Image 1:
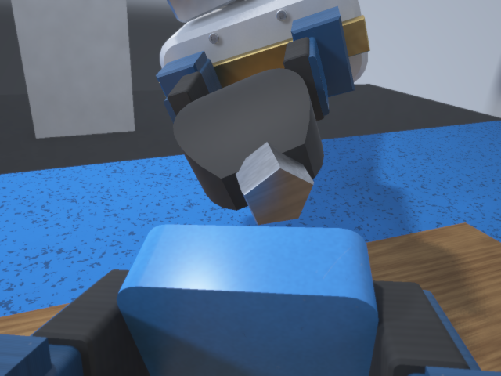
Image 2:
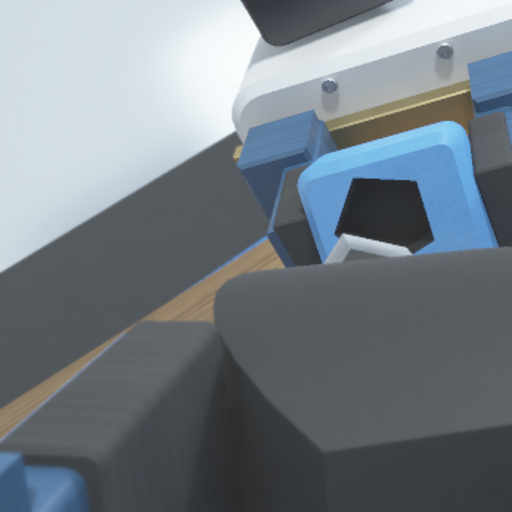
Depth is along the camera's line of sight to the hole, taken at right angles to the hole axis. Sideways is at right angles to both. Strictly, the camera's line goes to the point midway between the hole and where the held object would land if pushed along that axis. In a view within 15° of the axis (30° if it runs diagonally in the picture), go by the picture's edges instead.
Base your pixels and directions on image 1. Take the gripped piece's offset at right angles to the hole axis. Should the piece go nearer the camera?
Yes
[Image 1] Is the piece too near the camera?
No
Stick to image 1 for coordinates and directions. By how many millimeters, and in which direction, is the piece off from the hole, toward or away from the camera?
3 mm away from the camera
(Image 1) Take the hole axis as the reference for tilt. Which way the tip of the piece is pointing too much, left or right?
It points too much to the right.
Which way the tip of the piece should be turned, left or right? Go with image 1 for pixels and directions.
It should be turned to the left.
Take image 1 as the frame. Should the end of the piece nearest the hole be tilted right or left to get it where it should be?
left
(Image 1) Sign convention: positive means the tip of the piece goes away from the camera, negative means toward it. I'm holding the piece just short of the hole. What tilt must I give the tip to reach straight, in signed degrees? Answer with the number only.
2
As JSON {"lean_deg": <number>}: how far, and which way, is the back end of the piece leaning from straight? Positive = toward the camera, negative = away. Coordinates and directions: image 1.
{"lean_deg": -2}
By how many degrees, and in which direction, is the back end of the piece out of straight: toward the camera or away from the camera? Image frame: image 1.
2°, away from the camera
